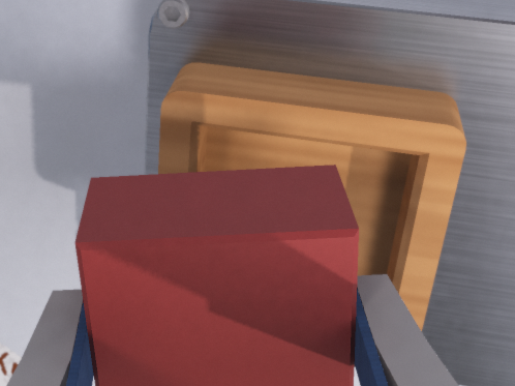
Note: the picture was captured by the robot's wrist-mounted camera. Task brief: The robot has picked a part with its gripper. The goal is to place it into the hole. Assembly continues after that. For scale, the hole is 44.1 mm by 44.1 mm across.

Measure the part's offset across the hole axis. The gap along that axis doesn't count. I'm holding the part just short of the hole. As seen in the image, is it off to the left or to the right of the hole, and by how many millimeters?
To the left, 13.0 mm

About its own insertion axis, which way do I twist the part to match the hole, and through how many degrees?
Clockwise, through 7 degrees.

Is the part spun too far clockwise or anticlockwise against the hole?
anticlockwise

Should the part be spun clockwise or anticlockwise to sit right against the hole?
clockwise

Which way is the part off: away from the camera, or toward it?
toward

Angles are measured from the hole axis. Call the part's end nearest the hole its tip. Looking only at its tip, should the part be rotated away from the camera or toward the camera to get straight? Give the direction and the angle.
Toward the camera, 3°

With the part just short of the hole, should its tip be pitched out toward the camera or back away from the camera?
Out toward the camera

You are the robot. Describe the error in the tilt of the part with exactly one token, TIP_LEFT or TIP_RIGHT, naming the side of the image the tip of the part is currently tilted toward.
TIP_LEFT
